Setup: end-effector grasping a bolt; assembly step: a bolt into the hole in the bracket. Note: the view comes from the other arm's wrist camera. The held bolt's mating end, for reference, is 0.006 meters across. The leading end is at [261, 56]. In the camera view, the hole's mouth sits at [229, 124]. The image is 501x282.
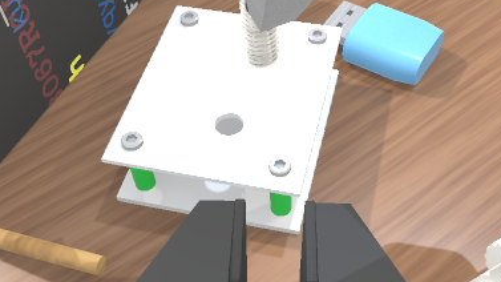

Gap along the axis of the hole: 34.6 mm
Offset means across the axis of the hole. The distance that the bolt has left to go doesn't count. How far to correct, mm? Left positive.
7.4 mm
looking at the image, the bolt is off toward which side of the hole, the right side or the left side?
the right side
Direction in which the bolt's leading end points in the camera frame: [0.03, 0.57, 0.82]
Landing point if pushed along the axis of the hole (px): [268, 178]
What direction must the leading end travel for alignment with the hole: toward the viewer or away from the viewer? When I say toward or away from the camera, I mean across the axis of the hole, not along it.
Away
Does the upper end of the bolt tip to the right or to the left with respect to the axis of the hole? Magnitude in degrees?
0 deg
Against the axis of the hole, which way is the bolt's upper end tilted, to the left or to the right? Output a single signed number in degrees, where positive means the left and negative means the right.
0
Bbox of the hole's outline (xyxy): [214, 113, 244, 135]
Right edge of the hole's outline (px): [244, 122]
